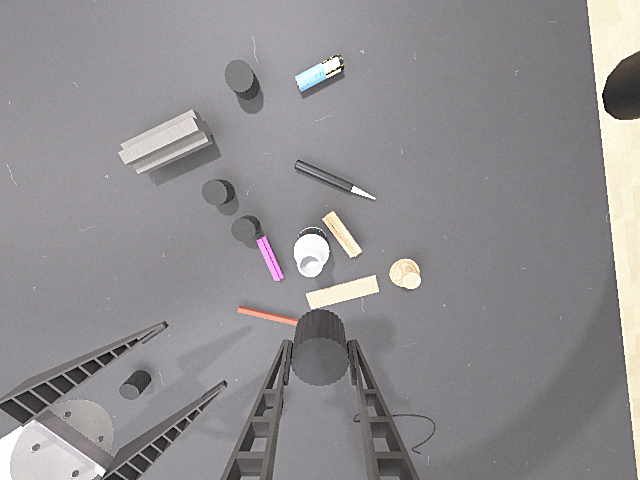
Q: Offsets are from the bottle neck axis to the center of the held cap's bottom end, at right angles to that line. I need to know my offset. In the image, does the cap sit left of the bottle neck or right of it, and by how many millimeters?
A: Right of it, 9.6 mm
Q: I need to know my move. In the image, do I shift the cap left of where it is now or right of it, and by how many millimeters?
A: Left of it, 9.6 mm
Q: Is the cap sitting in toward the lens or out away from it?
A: out
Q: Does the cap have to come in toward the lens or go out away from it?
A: in
